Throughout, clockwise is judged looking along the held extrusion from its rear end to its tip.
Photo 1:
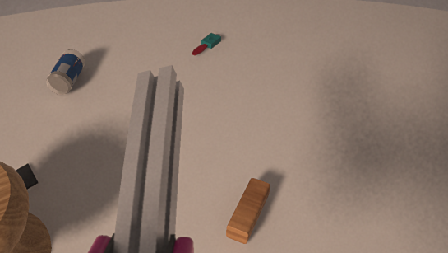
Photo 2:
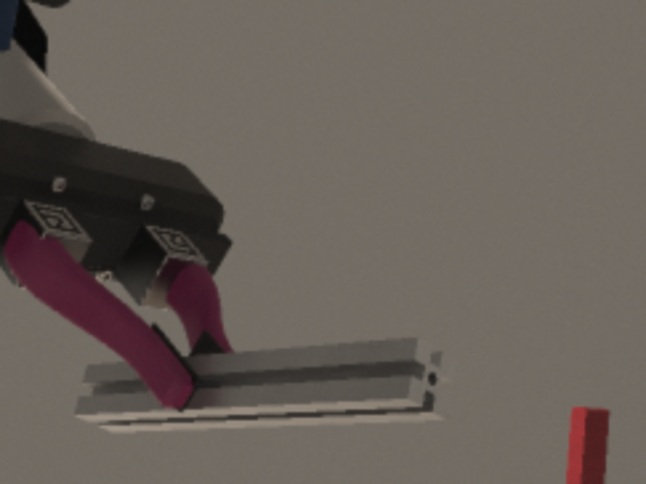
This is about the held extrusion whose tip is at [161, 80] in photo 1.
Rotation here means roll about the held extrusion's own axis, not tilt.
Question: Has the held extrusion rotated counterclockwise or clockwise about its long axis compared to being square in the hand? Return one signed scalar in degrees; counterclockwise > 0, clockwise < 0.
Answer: +15

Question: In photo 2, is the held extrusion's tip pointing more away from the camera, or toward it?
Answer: Toward
